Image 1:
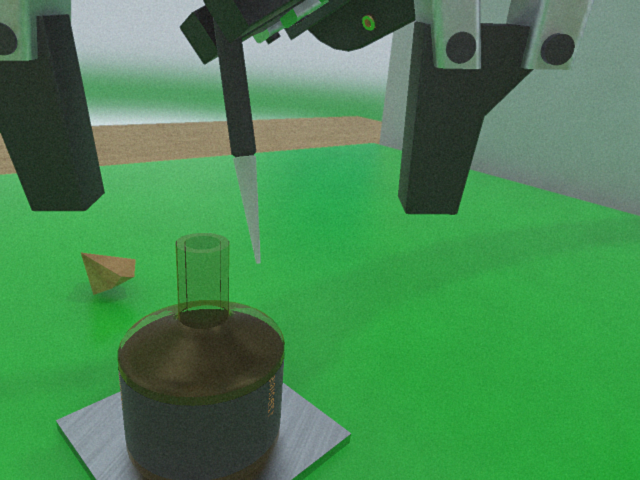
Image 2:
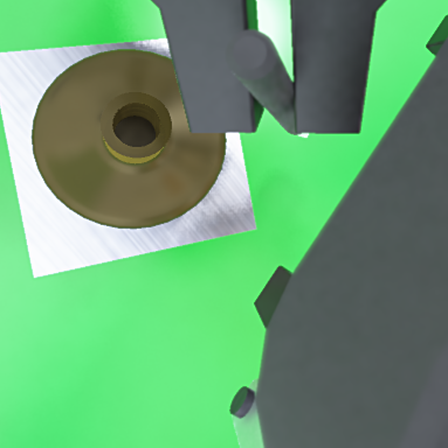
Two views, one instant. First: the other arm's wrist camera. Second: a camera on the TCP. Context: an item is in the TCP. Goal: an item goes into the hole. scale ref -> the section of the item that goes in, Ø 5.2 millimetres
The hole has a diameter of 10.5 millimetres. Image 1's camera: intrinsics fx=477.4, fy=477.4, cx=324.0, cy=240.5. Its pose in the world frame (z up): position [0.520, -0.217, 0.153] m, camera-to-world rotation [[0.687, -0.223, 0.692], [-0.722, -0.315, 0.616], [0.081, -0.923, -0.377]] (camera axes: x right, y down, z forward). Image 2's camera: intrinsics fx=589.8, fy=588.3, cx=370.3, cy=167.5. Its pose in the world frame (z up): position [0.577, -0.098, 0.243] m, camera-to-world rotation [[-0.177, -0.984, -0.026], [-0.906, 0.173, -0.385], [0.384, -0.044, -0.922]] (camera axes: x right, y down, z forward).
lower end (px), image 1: (258, 263)
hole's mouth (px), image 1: (202, 242)
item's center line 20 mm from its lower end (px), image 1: (246, 175)
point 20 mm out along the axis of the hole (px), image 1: (201, 177)
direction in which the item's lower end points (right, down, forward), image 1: [0.12, 0.99, 0.08]
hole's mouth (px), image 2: (136, 124)
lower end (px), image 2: (305, 135)
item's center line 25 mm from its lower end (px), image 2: (296, 121)
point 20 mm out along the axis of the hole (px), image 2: (138, 113)
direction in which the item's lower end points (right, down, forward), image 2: [-0.03, 0.06, 1.00]
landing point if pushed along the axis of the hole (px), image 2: (295, 139)
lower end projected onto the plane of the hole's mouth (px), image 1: (257, 300)
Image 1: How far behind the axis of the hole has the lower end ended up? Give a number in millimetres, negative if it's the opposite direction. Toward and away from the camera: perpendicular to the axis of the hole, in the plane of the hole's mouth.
-35.4
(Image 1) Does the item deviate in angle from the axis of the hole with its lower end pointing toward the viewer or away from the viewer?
toward
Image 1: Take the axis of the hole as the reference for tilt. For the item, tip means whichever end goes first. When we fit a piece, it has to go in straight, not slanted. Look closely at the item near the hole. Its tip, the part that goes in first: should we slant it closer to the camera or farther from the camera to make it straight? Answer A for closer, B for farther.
B
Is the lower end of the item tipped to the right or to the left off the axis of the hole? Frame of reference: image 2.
right
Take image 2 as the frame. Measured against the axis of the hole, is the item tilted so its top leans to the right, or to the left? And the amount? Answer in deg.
21 degrees left
